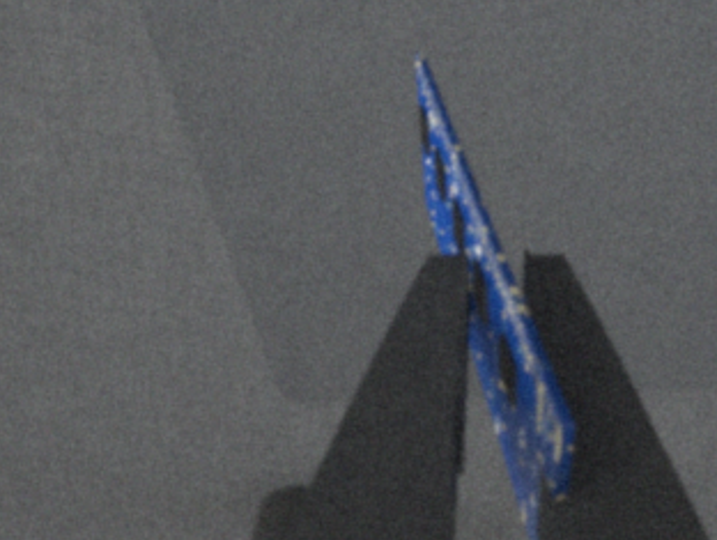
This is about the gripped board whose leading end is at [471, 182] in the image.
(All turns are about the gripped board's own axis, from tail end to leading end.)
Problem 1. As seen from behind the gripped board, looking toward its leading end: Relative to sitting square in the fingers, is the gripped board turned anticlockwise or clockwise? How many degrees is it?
17 degrees clockwise

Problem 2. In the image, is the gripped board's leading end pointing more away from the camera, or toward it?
toward
